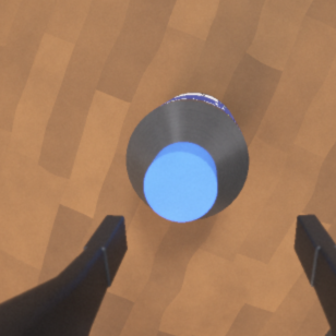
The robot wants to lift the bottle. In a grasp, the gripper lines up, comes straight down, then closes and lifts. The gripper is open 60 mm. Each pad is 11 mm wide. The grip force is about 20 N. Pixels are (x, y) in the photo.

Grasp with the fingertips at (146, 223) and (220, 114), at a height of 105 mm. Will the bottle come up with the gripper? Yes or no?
Yes
